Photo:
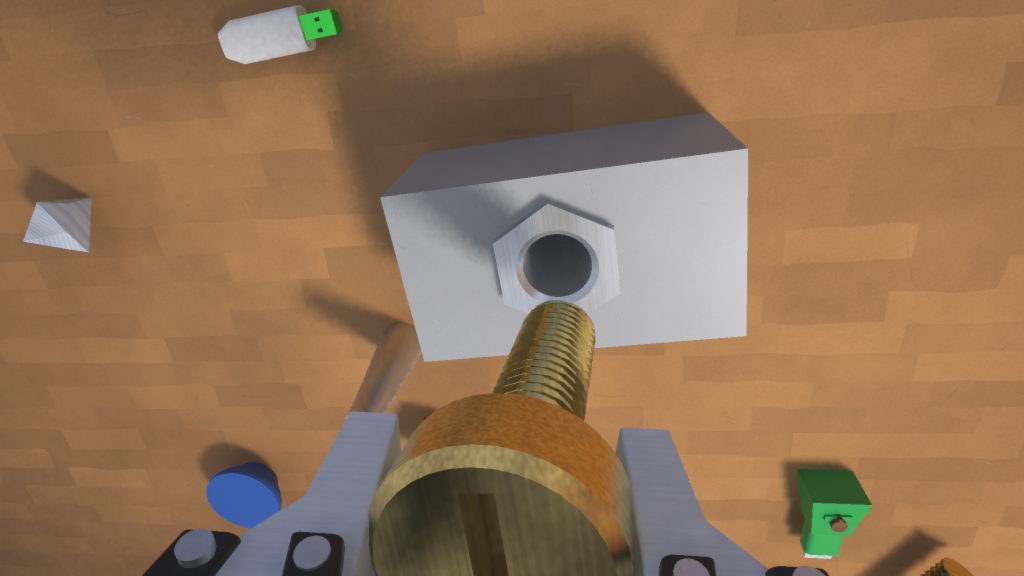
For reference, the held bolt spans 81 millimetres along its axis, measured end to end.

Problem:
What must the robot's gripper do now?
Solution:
Tilt the held bolt's rear end 5° right and 7° to the far side, pivoting on its leading end. Shift the held bolt 1.8 mm left and 5.0 mm to the near side. Then push it straight in.
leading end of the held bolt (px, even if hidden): (558, 333)
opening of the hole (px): (557, 268)
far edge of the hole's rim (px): (554, 299)
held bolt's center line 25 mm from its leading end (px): (545, 378)
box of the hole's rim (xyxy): [522, 236, 592, 299]
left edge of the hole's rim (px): (522, 266)
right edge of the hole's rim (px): (592, 271)
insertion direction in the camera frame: [0.11, -0.44, 0.89]
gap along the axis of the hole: 29.2 mm
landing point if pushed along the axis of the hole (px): (561, 283)
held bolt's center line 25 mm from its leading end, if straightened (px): (555, 390)
